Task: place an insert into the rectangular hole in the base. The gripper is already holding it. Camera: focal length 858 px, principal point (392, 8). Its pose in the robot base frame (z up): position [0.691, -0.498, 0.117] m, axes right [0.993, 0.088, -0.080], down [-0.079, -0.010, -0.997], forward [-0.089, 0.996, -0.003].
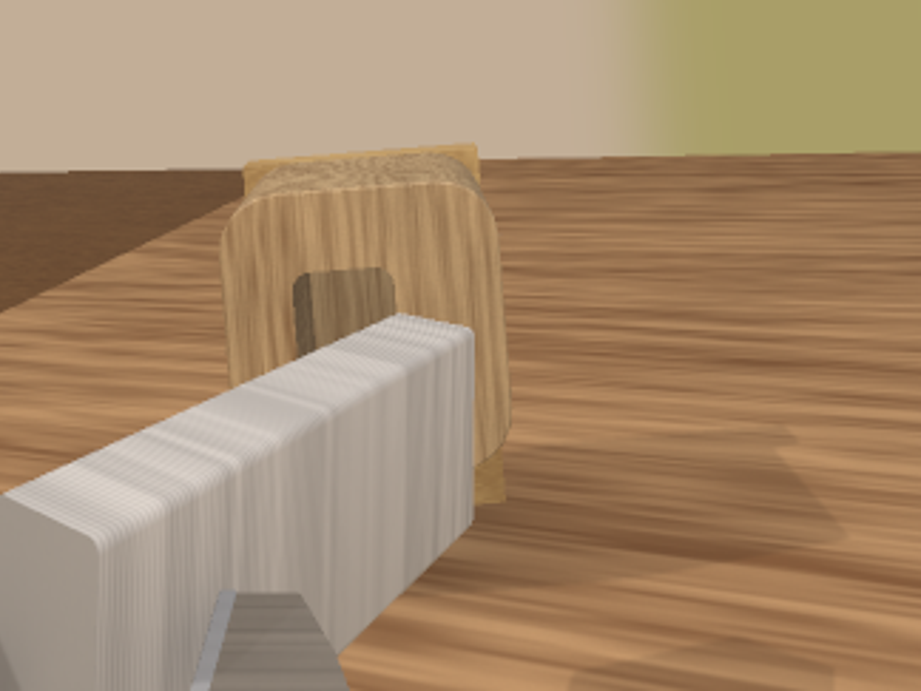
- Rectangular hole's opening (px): (349, 361)
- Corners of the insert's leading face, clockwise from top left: (393, 311), (474, 328), (472, 529), (390, 501)
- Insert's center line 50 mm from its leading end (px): (216, 565)
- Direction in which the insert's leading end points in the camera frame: [0.54, 0.06, 0.84]
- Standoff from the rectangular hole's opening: 25 mm
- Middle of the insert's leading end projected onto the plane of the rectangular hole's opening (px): (425, 354)

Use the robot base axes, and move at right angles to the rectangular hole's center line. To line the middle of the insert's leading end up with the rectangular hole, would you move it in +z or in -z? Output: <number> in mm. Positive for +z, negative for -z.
0

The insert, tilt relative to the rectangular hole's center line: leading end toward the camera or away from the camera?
Away

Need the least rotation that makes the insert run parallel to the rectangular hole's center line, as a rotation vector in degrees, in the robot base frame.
[6, 1, 32]

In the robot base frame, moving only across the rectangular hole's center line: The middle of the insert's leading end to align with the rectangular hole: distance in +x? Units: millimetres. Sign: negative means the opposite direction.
-15

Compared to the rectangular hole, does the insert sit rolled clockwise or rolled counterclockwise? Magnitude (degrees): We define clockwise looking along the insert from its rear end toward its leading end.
Clockwise, 5°

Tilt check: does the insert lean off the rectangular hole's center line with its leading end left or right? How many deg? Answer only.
Right, 32°

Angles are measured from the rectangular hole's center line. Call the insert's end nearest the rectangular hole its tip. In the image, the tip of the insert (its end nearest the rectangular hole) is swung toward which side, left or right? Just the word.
right

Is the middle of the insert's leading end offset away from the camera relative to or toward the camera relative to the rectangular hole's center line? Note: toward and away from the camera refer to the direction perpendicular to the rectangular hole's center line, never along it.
Toward

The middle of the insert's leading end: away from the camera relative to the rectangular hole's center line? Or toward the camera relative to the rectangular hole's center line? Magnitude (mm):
Toward, 2 mm
